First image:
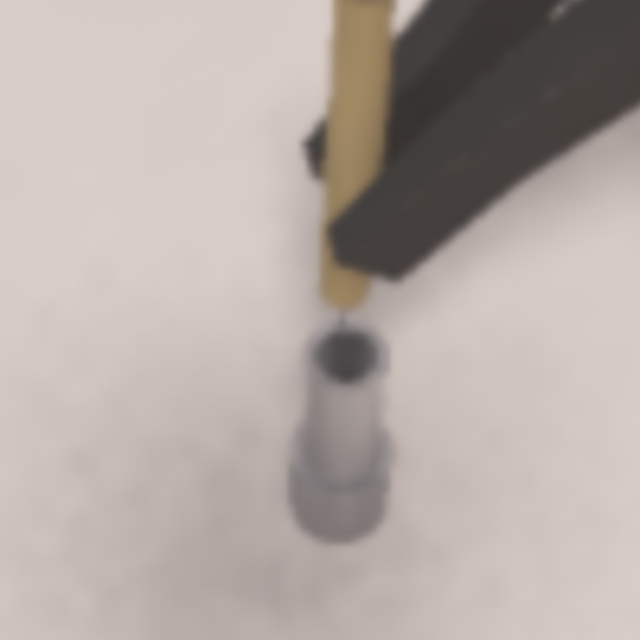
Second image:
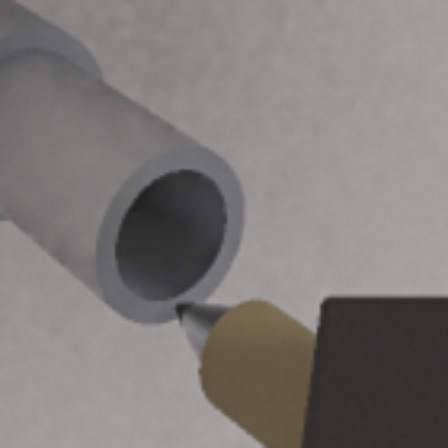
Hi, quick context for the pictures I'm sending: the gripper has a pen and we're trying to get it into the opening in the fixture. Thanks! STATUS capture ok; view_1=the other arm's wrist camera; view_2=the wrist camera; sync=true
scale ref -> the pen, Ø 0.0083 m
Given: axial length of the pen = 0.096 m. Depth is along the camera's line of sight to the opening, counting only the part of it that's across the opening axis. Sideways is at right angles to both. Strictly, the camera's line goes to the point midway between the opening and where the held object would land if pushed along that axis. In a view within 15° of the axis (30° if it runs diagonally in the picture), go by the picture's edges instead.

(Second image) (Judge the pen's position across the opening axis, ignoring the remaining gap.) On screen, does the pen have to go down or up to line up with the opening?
Up
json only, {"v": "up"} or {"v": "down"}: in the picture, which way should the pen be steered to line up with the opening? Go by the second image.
{"v": "up"}
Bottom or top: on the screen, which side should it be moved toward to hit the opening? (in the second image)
top
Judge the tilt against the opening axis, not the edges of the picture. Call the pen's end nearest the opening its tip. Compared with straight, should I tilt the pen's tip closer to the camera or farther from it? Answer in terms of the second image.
Closer to the camera.
